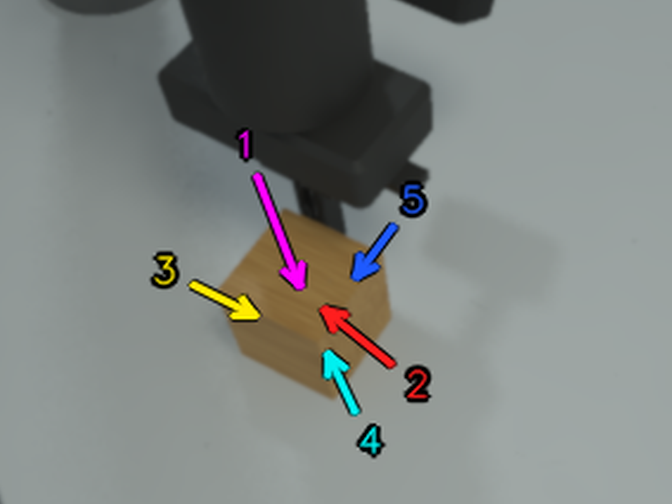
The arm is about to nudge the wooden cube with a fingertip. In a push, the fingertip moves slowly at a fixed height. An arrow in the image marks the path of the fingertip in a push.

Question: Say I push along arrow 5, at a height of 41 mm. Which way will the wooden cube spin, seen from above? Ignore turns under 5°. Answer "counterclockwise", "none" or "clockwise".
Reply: clockwise
